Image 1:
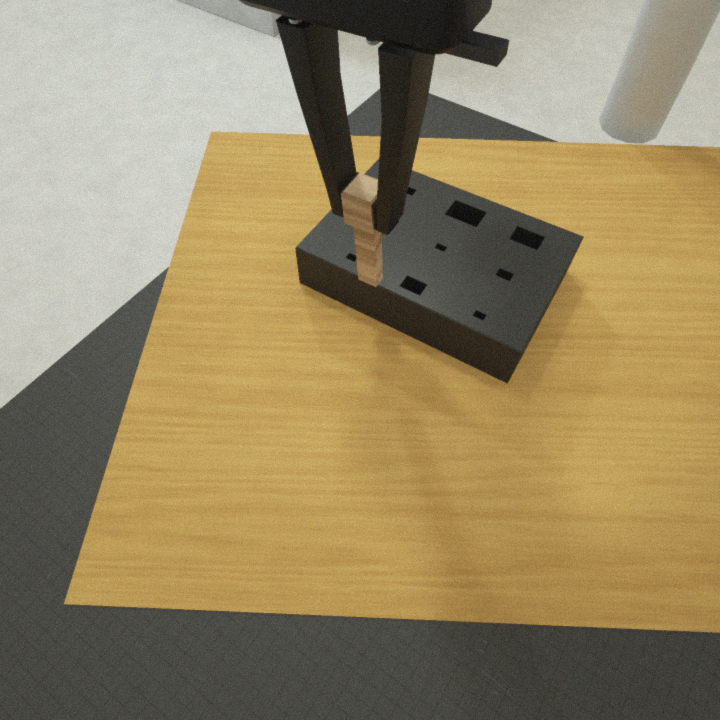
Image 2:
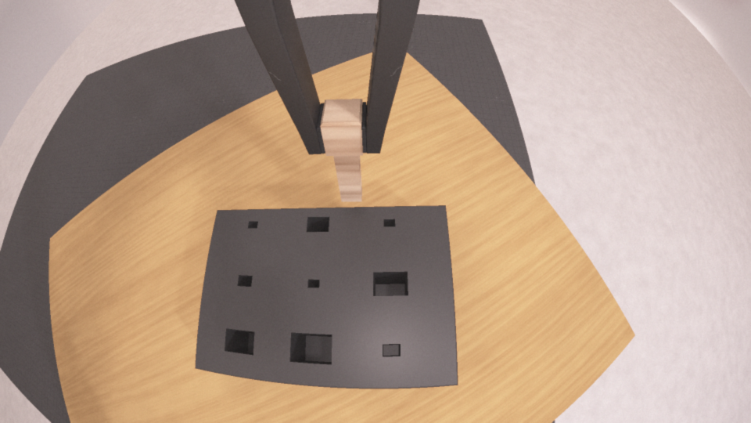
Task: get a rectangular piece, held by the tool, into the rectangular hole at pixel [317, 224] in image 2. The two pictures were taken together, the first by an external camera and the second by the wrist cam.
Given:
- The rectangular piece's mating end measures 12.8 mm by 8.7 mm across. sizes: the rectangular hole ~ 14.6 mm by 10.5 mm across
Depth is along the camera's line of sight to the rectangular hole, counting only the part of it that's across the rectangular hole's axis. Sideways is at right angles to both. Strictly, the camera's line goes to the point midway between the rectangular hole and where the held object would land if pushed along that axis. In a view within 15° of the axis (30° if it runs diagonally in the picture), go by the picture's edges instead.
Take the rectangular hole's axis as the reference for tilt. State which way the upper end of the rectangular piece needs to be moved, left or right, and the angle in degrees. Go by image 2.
Left, 3 degrees

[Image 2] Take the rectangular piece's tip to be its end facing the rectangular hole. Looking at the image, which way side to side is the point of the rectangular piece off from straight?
Left

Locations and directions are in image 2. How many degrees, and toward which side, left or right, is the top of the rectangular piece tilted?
3 degrees, right

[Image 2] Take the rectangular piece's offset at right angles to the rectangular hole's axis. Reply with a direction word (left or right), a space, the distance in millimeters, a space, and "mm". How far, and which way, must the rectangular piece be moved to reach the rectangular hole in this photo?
left 26.9 mm

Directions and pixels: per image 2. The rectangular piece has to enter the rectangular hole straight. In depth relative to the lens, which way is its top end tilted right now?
Away from the lens

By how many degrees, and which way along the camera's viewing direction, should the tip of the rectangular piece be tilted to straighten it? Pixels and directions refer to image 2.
2° away from the camera

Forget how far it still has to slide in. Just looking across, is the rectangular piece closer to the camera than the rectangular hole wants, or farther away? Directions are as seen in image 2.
farther away
